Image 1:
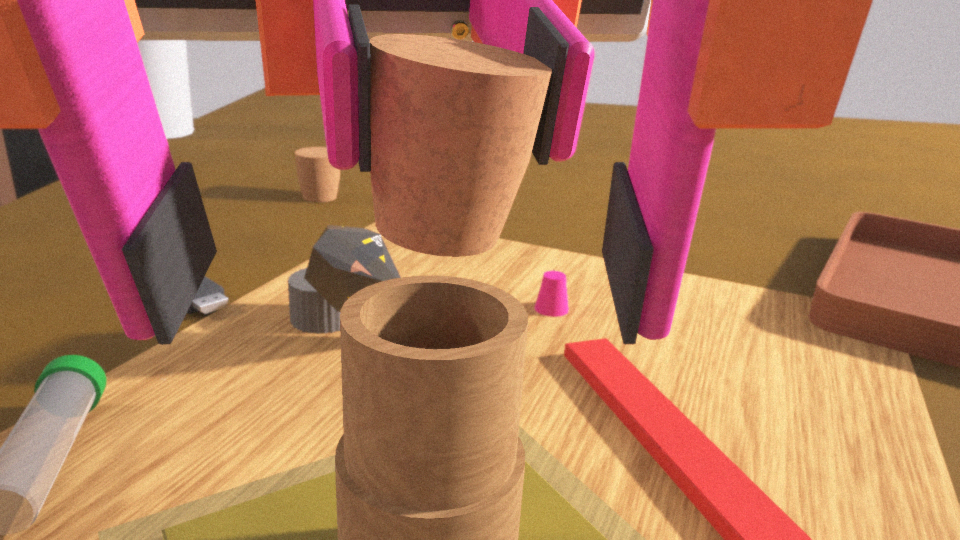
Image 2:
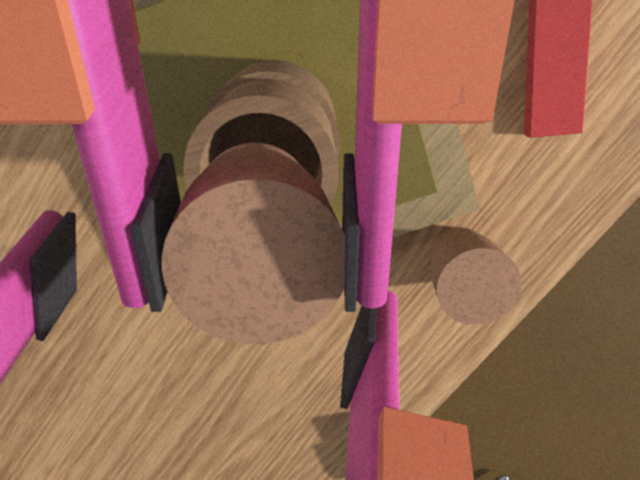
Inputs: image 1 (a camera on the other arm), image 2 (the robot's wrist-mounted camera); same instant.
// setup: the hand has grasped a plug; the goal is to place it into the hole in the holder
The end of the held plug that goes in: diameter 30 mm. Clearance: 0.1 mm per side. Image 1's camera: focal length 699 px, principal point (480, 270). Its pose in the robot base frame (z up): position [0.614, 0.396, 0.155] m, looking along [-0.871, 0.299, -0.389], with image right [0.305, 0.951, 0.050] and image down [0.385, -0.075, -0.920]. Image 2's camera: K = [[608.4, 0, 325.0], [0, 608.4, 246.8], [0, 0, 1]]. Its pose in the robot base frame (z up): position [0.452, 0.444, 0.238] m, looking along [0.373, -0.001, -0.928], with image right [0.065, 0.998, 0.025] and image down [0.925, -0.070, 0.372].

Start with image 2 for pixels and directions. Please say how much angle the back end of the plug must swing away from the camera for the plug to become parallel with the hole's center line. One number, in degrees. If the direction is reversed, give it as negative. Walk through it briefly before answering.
If it were straight, the plug would be seen about 18° from end-on
It's seen about 21° from end-on
Its back end leans 21 - 18 = 3° farther from the camera, so its leading end points closer to the camera
Final answer: -3
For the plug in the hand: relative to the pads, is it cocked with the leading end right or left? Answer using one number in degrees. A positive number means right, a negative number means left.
-7
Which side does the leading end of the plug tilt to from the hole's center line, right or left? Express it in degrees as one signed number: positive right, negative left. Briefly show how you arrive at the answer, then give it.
Leading end at (255, 195)
30 mm back along its center line: (257, 258)
If it were straight, that would be at (241, 246)
The difference has a component of 18.8 px right
At about 5.77 px/mm, that's 18.8 / 5.77 = 3.3 mm
Its back end leans asin(3.3 / 30) = 6° that way, so its leading end points left
Final answer: -6
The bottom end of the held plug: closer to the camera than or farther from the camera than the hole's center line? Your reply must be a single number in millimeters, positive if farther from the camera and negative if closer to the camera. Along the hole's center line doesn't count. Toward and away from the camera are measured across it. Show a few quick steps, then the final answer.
Image 2: leading end at (255, 195), hole at (261, 174)
Image 1: leading end at (437, 229), hole at (435, 312)
Let g be the gap along the axis, d the offset away from image 2's camera, and s the offset to the right in image 2
s ≈ 0.0 mm
In image 2 it looks 4.8 mm out along the axis: 0.27 g + 0.96 d = 4.8
In image 1 it looks 16.1 mm out along the axis: 0.89 g - 0.44 d - 0.05 s = 16.1
Solving: g = 18.1 mm, d = -0.1 mm
Final answer: -0.1
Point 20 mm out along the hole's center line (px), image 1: (437, 219)
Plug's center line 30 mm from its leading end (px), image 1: (459, 73)
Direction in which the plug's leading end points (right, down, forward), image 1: [-0.16, 0.89, 0.43]
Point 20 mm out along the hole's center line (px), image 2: (254, 198)
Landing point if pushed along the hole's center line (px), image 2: (261, 174)
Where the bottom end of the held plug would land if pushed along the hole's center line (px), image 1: (434, 312)
